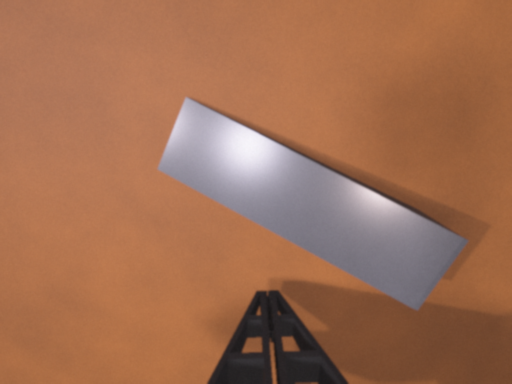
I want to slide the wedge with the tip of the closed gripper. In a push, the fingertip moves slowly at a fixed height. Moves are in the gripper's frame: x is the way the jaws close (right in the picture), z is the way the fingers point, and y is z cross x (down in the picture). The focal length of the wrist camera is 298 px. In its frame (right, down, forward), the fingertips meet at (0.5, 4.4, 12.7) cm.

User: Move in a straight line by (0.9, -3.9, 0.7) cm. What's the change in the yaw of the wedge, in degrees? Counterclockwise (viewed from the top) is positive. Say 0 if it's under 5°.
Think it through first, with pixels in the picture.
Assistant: The push goes from (267, 295) to (290, 208).
In the picture, it goes mostly up.
The center of mass is at (329, 211).
The push's line passes left of the center of mass.
Pushing up, left of the center of mass, turns it clockwise.
Answer: -19

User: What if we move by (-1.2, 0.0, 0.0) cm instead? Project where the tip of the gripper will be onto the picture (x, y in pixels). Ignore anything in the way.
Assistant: (240, 296)

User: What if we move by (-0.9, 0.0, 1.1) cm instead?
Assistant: (246, 277)

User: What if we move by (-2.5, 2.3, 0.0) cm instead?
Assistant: (212, 334)

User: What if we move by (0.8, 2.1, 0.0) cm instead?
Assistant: (285, 329)

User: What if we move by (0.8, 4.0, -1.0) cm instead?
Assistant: (285, 377)
